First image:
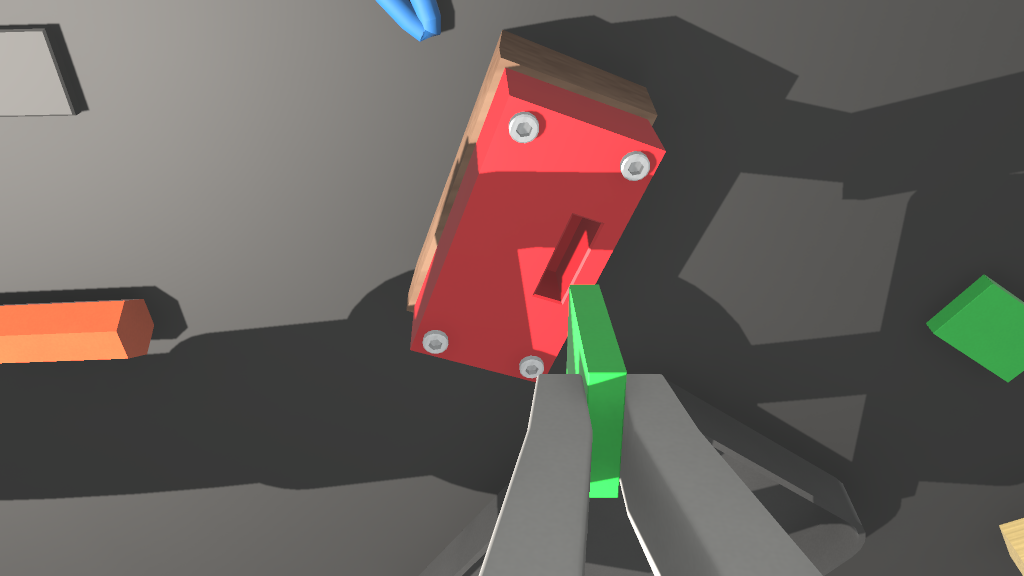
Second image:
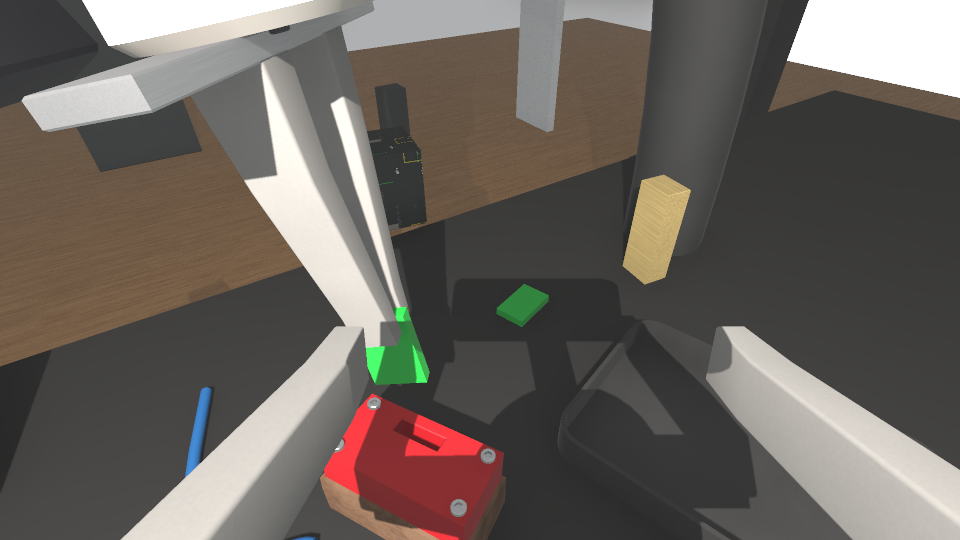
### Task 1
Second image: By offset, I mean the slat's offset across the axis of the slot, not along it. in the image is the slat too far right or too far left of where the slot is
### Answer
too far left
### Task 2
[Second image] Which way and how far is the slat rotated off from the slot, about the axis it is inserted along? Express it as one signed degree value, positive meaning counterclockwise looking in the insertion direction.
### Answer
+21°
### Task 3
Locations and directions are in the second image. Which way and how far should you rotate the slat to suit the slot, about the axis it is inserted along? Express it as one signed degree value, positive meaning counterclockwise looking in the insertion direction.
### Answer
-21°
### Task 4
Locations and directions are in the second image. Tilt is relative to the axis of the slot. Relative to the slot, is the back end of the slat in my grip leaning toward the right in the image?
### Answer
No
